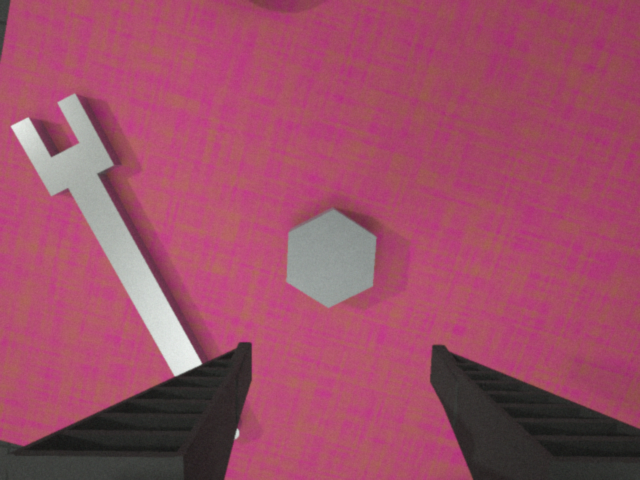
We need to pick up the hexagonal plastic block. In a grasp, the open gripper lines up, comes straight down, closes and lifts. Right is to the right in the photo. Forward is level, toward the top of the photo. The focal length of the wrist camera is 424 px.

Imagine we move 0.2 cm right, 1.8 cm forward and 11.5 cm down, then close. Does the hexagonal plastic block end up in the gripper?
Yes

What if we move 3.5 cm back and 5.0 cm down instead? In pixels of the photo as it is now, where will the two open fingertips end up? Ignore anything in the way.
(269, 381) and (401, 383)

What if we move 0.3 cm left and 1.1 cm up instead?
(239, 375) and (431, 377)
